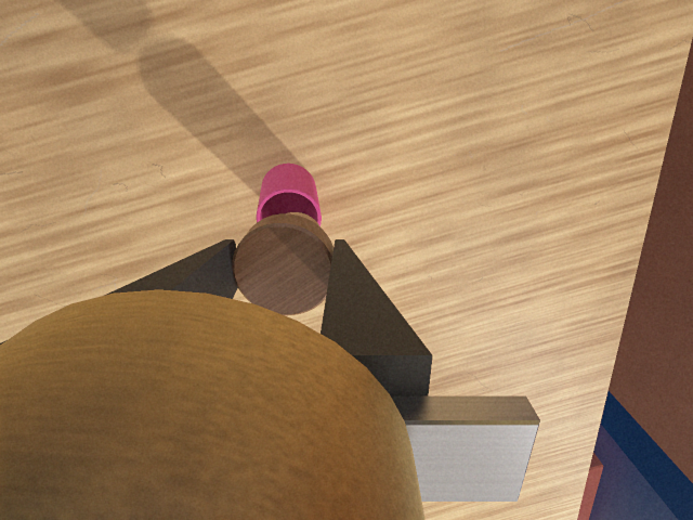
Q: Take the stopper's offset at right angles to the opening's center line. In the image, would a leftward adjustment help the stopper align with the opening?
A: Yes
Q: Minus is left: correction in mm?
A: -3.0 mm
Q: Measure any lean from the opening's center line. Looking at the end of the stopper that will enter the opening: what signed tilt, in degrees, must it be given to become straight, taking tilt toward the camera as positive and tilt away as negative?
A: 7°
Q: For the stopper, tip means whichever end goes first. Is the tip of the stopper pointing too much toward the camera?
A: No
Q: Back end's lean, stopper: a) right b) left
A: b
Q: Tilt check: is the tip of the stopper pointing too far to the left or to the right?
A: right
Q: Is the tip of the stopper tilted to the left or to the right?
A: The tip is tilted to the right.
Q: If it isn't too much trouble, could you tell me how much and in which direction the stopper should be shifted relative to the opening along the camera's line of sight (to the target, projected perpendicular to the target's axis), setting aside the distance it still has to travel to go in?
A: 2.9 mm toward the camera
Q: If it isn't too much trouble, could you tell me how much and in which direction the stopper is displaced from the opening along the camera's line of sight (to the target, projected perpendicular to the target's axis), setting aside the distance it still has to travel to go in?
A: 2.9 mm away from the camera
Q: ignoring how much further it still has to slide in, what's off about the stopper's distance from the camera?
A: it's too far
